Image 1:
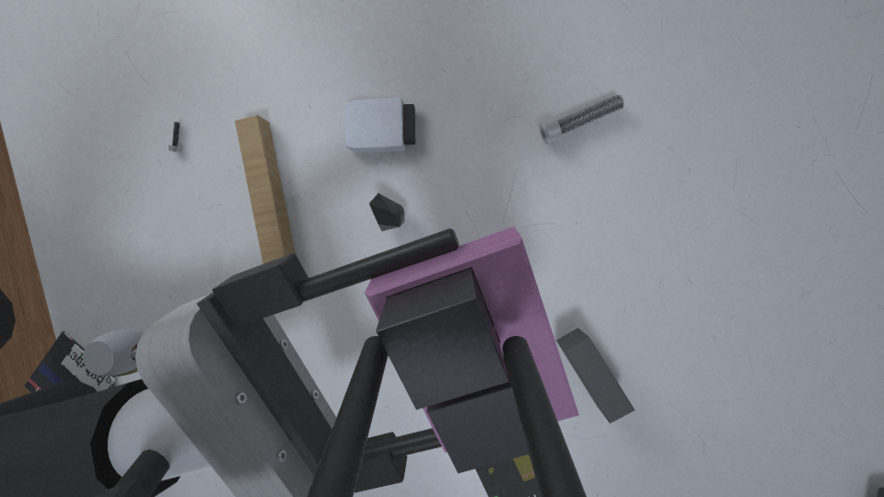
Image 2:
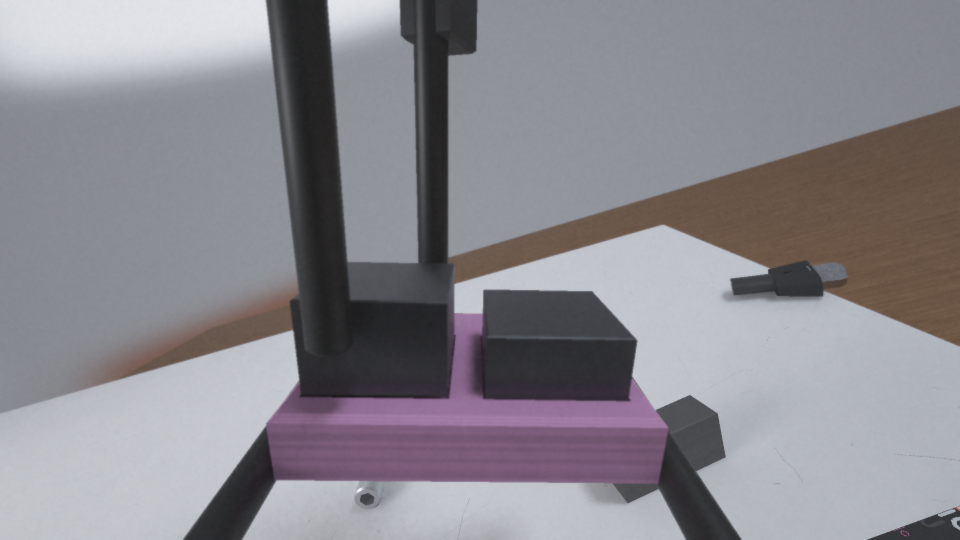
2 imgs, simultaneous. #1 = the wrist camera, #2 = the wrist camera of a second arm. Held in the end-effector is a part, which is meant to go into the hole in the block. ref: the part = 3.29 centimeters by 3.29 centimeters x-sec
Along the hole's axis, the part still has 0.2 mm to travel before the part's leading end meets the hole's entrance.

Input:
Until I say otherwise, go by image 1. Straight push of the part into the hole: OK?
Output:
Yes. It's lined up and straight, so guide it straight in.

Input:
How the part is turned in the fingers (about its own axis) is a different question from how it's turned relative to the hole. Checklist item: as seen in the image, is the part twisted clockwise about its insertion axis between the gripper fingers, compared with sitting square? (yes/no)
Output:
No

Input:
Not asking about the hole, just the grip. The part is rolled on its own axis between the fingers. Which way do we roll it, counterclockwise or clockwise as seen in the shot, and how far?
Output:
Clockwise, 21°
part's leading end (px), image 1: [444, 320]
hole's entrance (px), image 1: [444, 320]
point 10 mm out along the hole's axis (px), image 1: [444, 334]
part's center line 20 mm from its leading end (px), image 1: [444, 352]
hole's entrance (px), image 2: [389, 361]
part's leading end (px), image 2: [389, 360]
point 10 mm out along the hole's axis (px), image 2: [388, 326]
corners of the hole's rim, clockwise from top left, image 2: [346, 333], [455, 335], [449, 399], [298, 397]
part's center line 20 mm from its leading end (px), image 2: [386, 289]
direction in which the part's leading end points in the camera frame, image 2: [-0.02, 0.96, 0.28]
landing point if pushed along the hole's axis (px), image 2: [389, 361]
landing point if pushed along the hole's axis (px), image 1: [444, 320]
